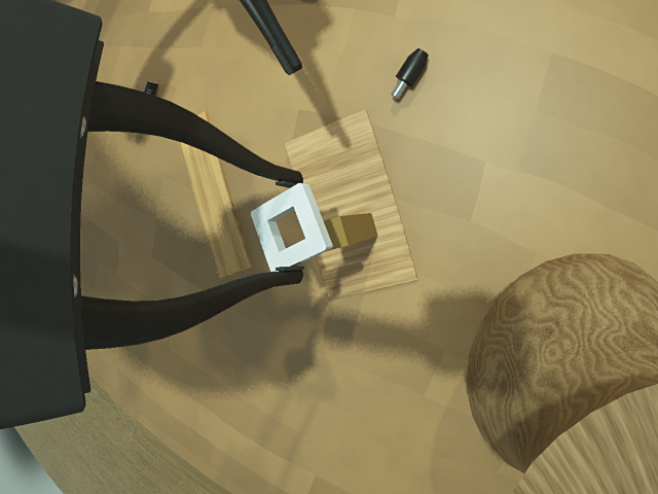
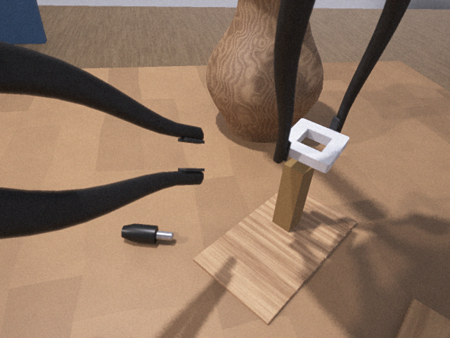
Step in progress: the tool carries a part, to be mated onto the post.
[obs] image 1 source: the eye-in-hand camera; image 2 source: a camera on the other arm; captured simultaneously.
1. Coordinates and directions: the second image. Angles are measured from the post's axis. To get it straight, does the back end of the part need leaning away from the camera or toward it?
Away from the camera

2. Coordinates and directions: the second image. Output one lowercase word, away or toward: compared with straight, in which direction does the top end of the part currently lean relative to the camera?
toward

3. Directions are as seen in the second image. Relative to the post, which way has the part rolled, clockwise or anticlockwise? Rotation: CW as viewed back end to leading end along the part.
Anticlockwise

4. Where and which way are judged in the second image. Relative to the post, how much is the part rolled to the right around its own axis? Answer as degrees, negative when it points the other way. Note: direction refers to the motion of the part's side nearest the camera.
+8

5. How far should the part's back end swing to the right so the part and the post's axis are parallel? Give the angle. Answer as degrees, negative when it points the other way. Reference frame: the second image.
-1

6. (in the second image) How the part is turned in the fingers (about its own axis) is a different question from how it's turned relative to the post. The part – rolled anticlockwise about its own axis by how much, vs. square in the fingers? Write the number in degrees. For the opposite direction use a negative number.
+22

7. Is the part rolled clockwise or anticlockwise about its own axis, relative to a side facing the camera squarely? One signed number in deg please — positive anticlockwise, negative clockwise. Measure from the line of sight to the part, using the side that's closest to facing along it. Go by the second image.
-15

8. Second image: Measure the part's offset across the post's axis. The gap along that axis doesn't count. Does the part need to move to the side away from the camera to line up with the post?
Yes

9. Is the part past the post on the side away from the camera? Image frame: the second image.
No
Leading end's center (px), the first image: [293, 229]
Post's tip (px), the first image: [330, 234]
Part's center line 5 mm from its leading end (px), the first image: [287, 229]
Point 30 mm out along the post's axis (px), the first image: [300, 241]
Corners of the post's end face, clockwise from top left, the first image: [313, 224], [339, 216], [348, 245], [321, 252]
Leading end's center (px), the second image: [311, 148]
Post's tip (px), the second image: [299, 164]
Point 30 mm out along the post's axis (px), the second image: [310, 120]
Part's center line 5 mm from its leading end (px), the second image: [314, 141]
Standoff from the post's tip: 1.9 cm
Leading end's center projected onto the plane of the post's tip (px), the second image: [305, 174]
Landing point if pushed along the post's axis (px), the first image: [312, 226]

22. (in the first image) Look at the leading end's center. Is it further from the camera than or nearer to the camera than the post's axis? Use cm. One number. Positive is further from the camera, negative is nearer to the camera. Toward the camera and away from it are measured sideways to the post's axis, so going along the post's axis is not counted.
+0.8

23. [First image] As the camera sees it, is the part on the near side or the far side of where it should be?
the far side
